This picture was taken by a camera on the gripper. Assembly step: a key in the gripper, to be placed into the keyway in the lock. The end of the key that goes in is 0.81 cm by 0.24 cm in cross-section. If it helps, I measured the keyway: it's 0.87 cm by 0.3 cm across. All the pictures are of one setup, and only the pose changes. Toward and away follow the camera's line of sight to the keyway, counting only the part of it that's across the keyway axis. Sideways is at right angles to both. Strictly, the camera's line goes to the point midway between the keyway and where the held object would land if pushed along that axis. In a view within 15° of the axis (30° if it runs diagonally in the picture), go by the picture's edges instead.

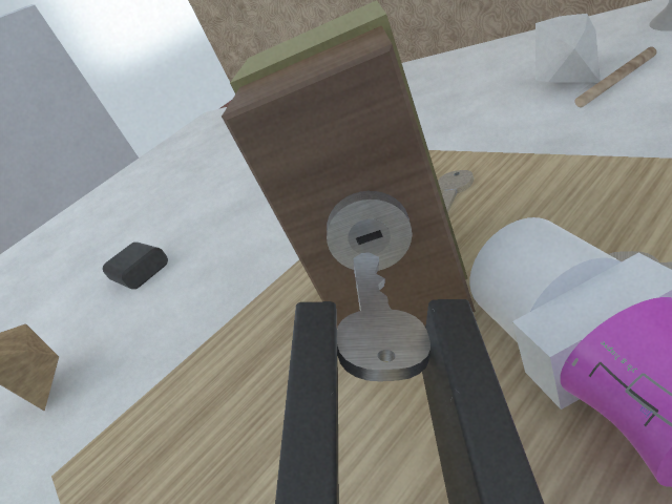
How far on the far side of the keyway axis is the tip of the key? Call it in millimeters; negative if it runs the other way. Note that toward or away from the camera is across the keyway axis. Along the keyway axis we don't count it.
+0.2
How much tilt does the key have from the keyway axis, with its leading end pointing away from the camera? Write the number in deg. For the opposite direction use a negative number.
+4
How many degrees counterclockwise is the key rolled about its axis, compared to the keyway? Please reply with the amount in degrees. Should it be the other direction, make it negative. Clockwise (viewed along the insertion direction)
-21
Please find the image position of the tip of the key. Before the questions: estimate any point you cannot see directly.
[365, 256]
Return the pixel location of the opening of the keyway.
[369, 237]
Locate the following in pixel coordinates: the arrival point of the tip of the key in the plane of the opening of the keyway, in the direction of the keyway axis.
[363, 238]

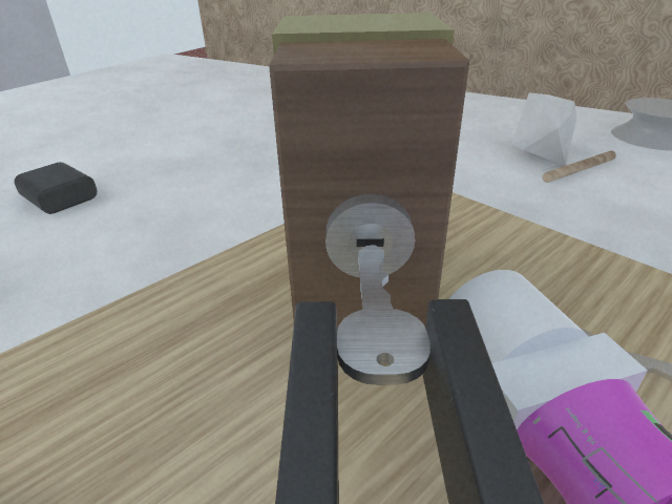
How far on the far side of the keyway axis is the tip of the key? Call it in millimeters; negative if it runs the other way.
0.0
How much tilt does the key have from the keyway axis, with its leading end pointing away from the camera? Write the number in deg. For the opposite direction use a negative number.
0
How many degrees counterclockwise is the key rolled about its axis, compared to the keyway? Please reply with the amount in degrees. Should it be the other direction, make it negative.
0
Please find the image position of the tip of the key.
[371, 248]
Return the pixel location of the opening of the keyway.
[370, 242]
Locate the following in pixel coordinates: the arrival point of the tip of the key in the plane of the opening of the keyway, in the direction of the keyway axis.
[370, 242]

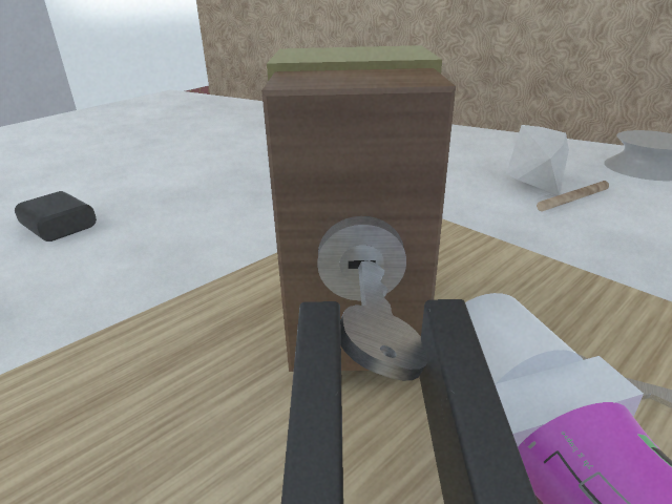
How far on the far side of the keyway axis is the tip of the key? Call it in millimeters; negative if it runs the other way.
+0.4
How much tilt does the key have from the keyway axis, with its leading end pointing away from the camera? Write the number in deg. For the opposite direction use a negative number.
+5
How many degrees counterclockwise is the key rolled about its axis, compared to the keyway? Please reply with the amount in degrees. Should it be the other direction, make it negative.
-24
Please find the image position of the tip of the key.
[371, 265]
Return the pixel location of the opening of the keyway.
[361, 264]
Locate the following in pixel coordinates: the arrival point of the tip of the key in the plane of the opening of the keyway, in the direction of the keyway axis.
[371, 264]

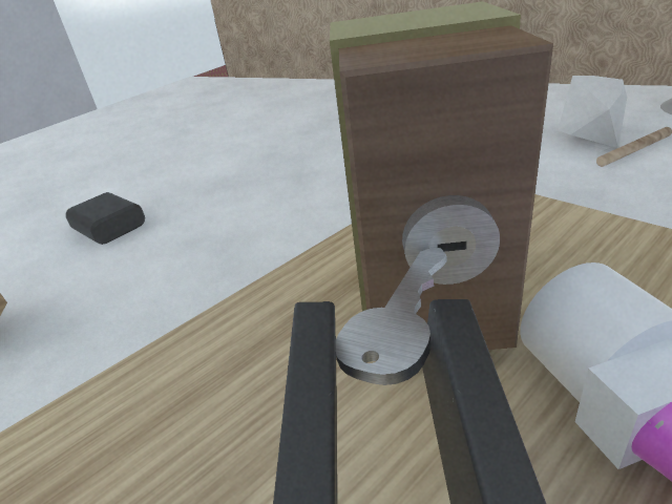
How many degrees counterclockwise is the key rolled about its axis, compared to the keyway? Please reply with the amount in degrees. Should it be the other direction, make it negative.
+4
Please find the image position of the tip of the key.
[437, 251]
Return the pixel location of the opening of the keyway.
[452, 246]
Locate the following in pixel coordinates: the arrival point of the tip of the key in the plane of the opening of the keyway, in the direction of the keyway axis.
[436, 249]
